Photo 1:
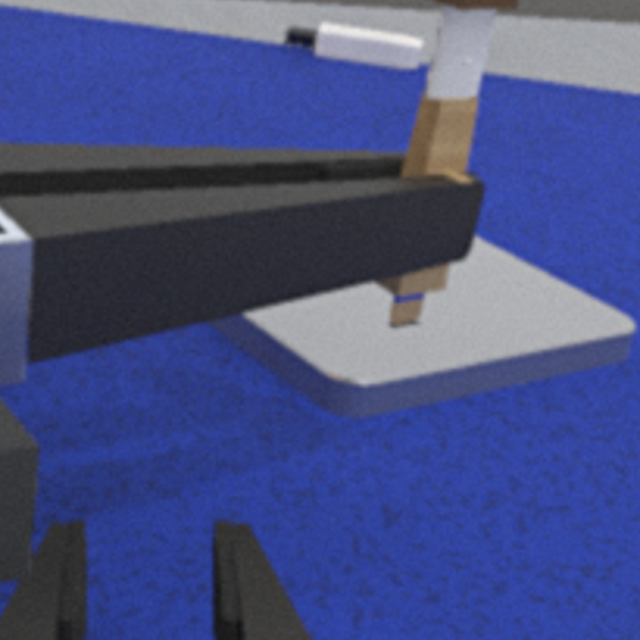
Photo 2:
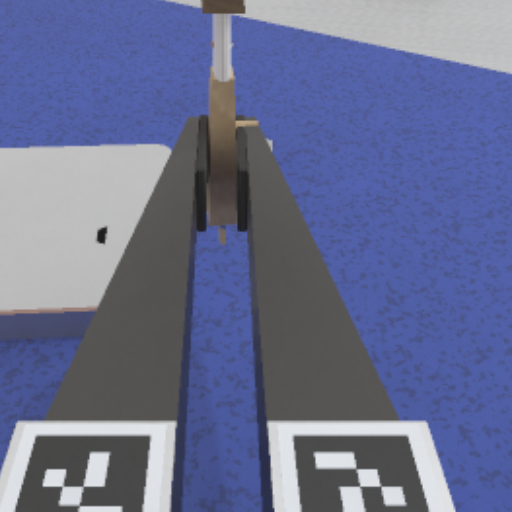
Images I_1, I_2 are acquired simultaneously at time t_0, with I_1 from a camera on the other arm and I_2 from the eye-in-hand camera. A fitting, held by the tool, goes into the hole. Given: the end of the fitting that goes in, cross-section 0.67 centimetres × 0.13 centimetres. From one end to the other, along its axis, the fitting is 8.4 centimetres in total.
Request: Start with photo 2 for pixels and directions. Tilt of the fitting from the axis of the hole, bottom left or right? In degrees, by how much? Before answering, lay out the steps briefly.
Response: Bottom at (221, 237)
50 mm back along its center line: (222, 22)
If it were straight, that would be at (221, 22)
The difference has a component of 0.6 px right
At about 4.99 px/mm, that's 0.6 / 4.99 = 0.1 mm
Its top leans asin(0.1 / 50) = 0° that way
Final answer: 0°
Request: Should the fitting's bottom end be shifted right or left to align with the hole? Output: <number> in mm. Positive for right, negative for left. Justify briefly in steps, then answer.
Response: Bottom at (221, 237), hole at (101, 235)
Gap along the axis ≈ 18.3 mm
Pushed straight in, it lands at (221, 306)
Its miss has a component of 117.1 px right
Scale that way ≈ 4.06 px/mm
Offset = 117.1 / 4.06 = 28.8 mm
Final answer: -28.8
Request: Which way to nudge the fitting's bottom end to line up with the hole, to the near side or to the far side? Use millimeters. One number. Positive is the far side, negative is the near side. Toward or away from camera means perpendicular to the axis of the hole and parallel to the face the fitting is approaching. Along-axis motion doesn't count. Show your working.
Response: Photo 2: bottom at (221, 237), hole at (101, 235)
Photo 1: bottom at (402, 321), hole at (403, 323)
Let g be the gap along the axis, d the offset away from photo 2's camera, and s the offset to the right in photo 2
s ≈ 28.8 mm
In photo 2 it looks -3.3 mm out along the axis: 0.84 g + 0.54 d - 0.05 s = -3.3
In photo 1 it looks -0.2 mm across the axis (right is positive): 0.68 d + 0.74 s = -0.2
Solving: g = 18.1 mm, d = -31.6 mm
Final answer: 31.6
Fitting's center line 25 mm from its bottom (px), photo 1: (432, 181)
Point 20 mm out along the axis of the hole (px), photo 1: (422, 231)
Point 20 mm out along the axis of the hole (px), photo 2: (97, 168)
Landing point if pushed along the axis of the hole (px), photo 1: (382, 415)
